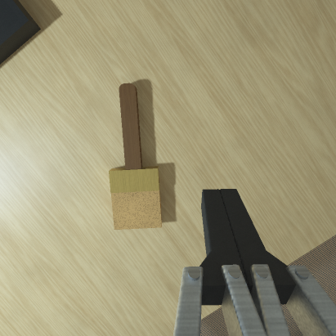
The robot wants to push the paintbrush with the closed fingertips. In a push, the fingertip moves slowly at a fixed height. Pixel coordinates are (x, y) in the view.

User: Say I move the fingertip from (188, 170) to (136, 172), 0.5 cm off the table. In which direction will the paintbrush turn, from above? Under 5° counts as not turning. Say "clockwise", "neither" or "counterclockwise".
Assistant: neither
